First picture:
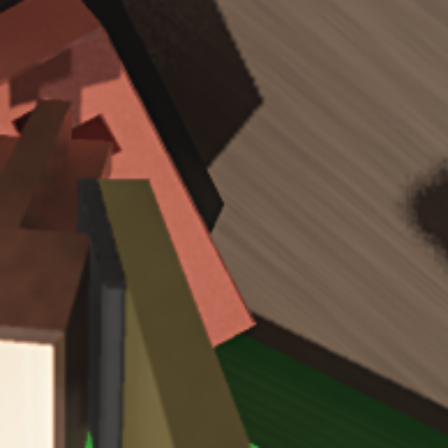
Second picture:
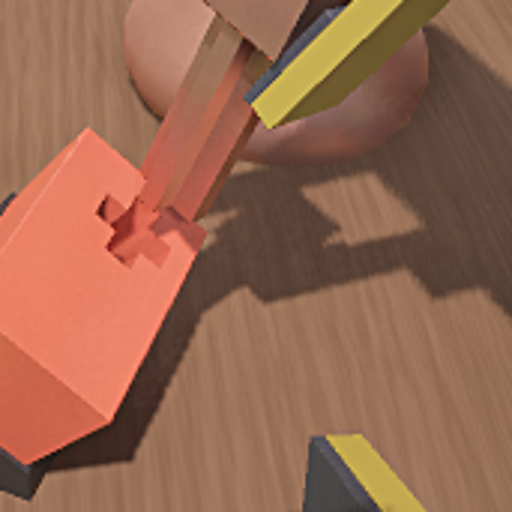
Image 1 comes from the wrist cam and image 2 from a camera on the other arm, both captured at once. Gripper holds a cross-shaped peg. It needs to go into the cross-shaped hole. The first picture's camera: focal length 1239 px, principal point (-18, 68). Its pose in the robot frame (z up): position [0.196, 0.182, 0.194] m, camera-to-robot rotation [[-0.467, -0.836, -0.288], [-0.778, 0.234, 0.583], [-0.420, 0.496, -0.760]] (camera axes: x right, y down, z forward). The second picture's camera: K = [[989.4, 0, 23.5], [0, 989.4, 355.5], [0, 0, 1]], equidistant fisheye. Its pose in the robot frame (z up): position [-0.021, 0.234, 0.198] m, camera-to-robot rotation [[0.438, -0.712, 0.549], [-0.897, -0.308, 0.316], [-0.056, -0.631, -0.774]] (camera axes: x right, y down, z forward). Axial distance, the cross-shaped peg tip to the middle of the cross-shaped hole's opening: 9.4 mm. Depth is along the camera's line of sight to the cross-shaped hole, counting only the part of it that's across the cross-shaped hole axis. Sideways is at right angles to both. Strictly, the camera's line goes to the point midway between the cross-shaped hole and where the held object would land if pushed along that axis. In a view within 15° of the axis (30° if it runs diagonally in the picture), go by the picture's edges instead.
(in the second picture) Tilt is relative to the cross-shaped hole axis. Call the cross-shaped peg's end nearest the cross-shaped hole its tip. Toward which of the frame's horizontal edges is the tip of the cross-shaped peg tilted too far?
Toward the bottom edge
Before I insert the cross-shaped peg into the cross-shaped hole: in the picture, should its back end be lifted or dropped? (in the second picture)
Dropped
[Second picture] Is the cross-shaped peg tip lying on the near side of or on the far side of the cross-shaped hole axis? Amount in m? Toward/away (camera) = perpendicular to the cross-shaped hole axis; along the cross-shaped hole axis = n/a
Far side, 0.0053 m
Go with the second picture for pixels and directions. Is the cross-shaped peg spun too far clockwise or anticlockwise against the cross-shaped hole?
clockwise
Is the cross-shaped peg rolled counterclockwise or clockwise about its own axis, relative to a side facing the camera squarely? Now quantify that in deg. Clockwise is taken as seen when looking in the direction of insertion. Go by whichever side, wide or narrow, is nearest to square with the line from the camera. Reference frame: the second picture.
Clockwise, 27.1°
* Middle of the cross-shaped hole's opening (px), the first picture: (58, 160)
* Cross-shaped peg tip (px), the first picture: (56, 151)
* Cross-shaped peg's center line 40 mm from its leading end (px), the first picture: (2, 281)
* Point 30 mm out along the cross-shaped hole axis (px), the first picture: (97, 238)
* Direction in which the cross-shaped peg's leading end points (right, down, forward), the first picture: [0.21, -0.31, 0.93]
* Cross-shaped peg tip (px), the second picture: (169, 197)
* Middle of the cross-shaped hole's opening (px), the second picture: (134, 230)
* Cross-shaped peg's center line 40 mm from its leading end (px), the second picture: (246, 51)
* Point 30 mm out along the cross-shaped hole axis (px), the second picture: (220, 164)
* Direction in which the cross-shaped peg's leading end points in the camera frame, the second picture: [-0.26, 0.58, 0.77]
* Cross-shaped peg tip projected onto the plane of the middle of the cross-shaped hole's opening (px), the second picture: (144, 216)
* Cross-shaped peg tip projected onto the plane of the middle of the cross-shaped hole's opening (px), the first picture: (45, 130)
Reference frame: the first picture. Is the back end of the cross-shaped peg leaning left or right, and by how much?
Left, 17.8°
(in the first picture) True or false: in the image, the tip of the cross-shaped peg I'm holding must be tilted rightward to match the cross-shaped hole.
False
